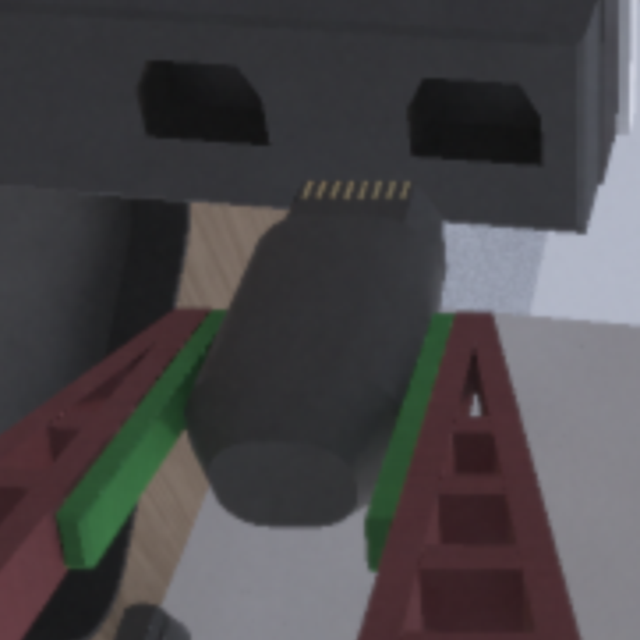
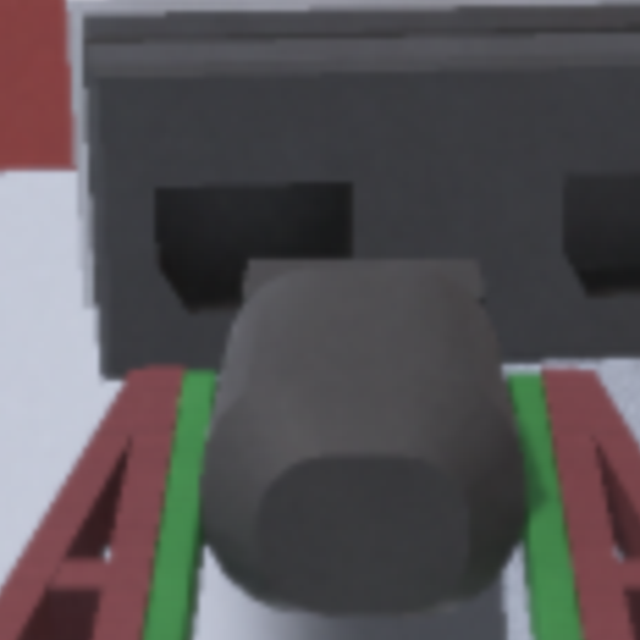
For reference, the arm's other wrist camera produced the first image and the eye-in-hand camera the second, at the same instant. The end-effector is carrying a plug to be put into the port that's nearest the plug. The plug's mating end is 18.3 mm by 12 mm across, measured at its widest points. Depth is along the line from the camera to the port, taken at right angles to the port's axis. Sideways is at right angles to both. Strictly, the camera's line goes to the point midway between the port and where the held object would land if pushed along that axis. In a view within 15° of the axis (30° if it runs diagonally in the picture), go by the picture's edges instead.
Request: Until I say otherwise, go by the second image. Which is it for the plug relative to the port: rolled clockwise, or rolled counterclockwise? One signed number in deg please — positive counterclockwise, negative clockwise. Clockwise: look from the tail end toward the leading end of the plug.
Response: 0

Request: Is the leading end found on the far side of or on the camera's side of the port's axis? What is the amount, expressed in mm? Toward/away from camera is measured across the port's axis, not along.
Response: 2.5 mm to the far side

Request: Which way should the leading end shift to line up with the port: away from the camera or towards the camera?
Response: Towards

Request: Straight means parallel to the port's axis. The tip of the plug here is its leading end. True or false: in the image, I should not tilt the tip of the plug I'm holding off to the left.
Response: False

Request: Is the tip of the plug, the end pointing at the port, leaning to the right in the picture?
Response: Yes
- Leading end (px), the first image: (365, 224)
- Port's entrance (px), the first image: (473, 122)
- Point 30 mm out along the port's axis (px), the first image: (414, 250)
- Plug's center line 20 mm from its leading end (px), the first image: (331, 332)
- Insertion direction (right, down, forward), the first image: [0.15, -0.56, 0.81]
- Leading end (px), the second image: (362, 330)
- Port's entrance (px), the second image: (254, 248)
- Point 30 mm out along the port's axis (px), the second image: (283, 343)
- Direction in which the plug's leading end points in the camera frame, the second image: [0.00, -0.32, 0.95]
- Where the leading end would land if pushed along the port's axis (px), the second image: (326, 249)
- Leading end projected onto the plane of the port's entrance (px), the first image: (424, 116)

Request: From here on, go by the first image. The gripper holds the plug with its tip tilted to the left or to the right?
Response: The tip is tilted to the left.

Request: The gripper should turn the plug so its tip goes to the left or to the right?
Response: So the tip goes to the right.
